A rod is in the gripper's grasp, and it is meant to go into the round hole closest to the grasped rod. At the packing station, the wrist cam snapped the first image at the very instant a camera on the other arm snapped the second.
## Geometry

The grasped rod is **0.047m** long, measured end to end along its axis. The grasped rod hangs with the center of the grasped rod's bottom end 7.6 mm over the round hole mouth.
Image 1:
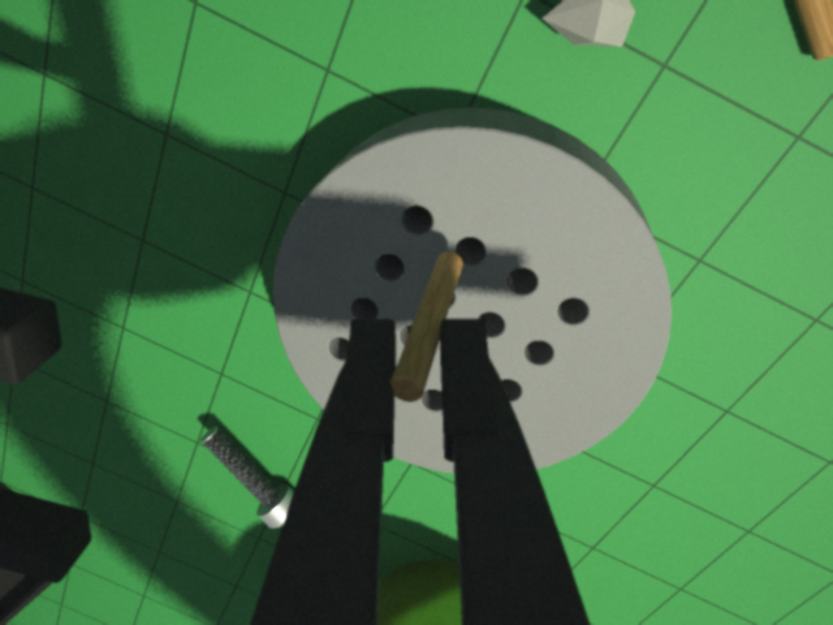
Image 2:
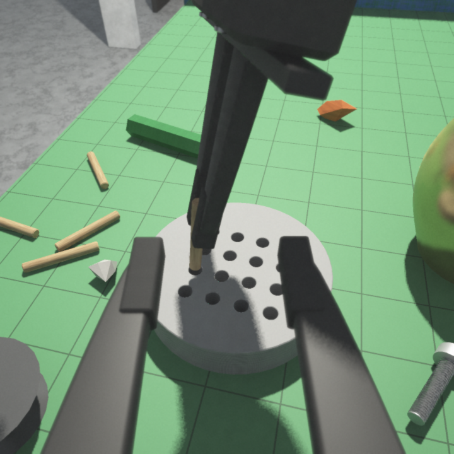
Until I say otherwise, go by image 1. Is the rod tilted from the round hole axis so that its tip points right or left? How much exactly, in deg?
Right, 1°
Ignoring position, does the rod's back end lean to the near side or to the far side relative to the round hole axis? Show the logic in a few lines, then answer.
If it were straight, the rod would be seen about 26° from end-on
It's seen about 32° from end-on
Its back end leans 32 - 26 = 6° to the far side, so its tip points to the near side
Answer: Far side
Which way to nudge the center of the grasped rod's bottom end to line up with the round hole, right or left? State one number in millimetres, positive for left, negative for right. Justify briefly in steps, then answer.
Tip at [449, 262], round hole at [470, 251]
Gap along the axis ≈ 7.6 mm
Pushed straight in, it lands at [453, 249]
Its miss has a component of 16.5 px left
Scale that way ≈ 3.97 px/mm
Offset = 16.5 / 3.97 = 4.2 mm
Answer: -4.2
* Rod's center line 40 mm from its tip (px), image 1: [414, 366]
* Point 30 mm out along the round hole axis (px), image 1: [456, 308]
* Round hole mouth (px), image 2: [195, 269]
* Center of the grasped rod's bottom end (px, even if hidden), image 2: [195, 266]
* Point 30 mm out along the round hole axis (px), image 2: [191, 231]
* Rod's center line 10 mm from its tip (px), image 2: [195, 254]
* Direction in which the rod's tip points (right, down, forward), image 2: [-0.08, 0.68, 0.73]
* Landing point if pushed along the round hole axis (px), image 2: [196, 275]
